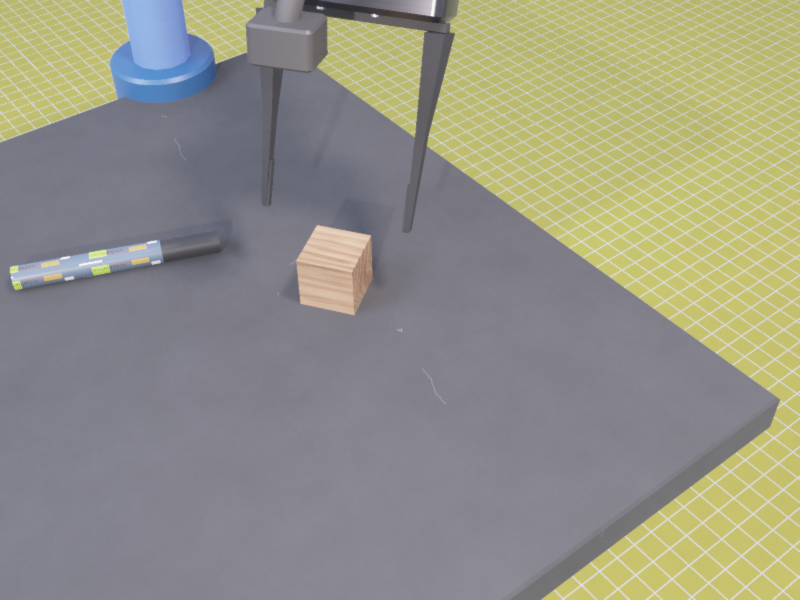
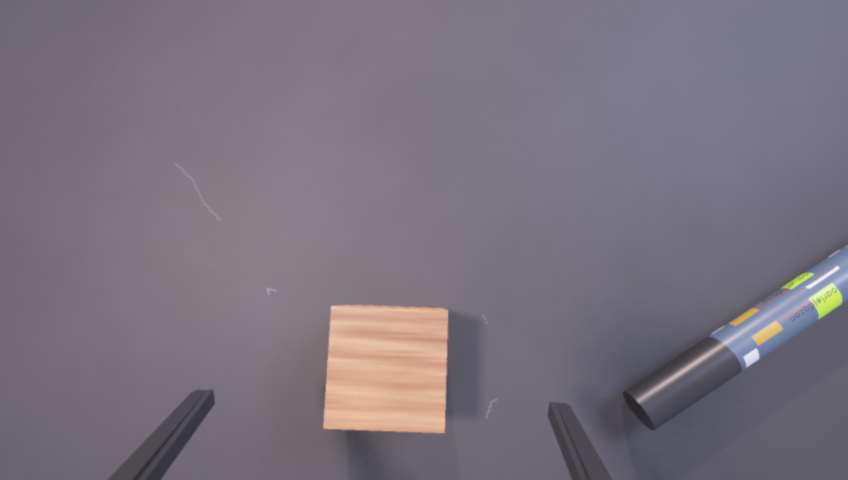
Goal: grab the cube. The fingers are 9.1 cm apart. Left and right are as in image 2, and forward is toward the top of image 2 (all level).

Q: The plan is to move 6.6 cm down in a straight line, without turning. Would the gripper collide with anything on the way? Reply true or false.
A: true
